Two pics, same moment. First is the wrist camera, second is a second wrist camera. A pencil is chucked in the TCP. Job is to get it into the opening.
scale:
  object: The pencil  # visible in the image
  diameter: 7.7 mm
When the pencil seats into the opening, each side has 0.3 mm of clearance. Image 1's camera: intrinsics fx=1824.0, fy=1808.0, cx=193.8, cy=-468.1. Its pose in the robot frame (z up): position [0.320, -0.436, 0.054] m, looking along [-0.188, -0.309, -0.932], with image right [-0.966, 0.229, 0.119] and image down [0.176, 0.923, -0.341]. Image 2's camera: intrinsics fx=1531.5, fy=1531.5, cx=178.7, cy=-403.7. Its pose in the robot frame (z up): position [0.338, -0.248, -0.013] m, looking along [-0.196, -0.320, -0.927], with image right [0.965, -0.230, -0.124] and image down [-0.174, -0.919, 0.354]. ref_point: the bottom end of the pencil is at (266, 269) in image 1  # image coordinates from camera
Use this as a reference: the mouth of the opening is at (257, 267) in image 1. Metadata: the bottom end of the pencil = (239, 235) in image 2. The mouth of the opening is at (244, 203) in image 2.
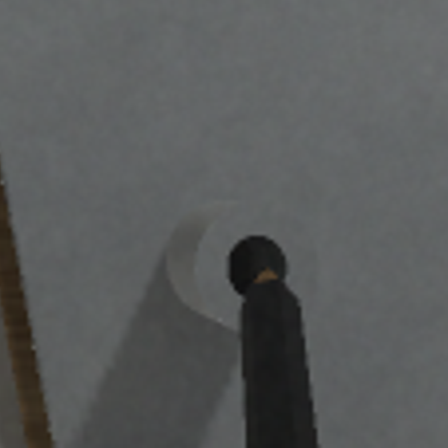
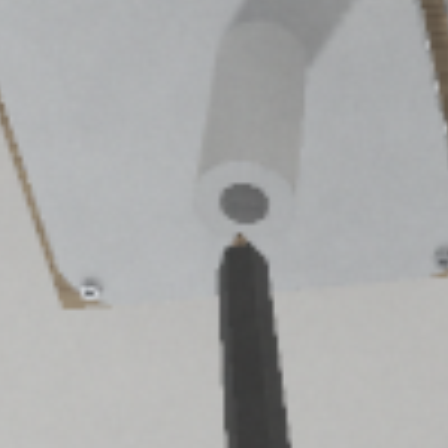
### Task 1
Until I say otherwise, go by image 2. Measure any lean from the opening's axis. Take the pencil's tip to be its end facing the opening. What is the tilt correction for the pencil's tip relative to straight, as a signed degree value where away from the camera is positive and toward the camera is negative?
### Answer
-21°

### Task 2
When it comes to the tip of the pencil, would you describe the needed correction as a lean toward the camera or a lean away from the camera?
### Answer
Toward
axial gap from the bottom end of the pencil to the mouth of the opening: 6.7 mm
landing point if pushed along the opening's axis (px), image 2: (243, 203)
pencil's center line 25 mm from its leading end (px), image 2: (246, 311)
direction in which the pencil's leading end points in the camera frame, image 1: [0.00, -0.01, 1.00]
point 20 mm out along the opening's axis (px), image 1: (281, 273)
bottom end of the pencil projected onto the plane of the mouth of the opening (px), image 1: (258, 267)
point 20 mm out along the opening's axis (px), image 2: (232, 301)
